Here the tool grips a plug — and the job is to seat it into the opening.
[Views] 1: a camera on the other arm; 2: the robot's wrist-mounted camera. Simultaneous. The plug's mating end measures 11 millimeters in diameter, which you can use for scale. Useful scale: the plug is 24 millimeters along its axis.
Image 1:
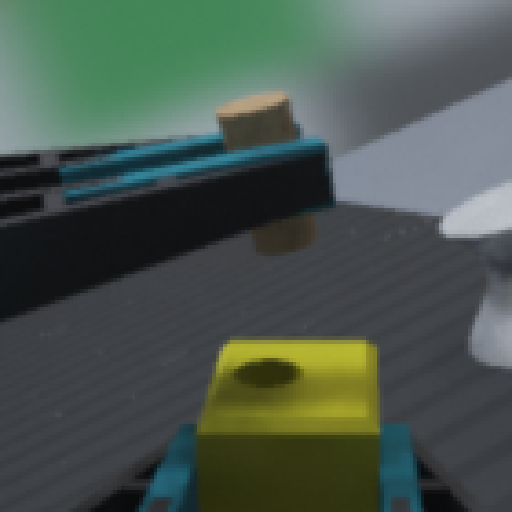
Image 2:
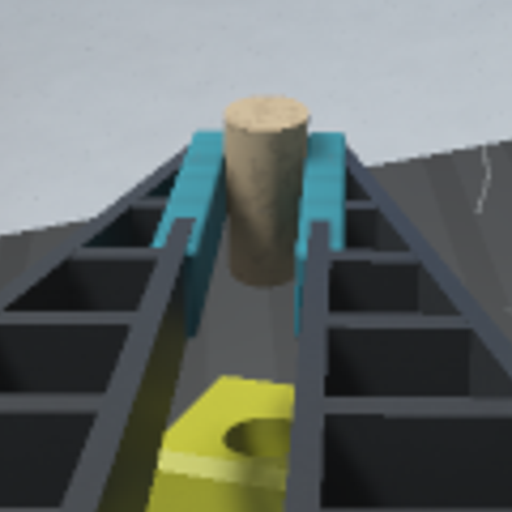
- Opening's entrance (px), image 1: x=268, y=372
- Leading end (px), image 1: x=287, y=242
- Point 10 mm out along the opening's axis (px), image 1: x=266, y=317
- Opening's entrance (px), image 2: x=265, y=436
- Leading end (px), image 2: x=266, y=267
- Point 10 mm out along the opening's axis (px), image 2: x=266, y=365
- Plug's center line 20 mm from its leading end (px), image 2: x=266, y=137
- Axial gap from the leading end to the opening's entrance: 22.4 mm
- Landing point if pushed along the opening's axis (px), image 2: x=264, y=423
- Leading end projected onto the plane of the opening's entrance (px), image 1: x=289, y=368
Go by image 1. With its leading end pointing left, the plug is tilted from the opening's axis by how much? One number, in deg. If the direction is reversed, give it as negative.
-12
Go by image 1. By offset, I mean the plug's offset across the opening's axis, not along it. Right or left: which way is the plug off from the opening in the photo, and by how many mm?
Right, 3.7 mm
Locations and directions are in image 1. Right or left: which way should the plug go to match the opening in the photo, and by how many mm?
Left, 3.7 mm
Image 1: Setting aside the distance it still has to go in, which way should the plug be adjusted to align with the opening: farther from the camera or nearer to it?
Nearer
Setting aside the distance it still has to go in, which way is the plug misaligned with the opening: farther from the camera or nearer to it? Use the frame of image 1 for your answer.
Farther
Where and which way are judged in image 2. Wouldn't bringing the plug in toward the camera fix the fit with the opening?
Yes
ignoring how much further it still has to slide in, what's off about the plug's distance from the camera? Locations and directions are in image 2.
it's too far
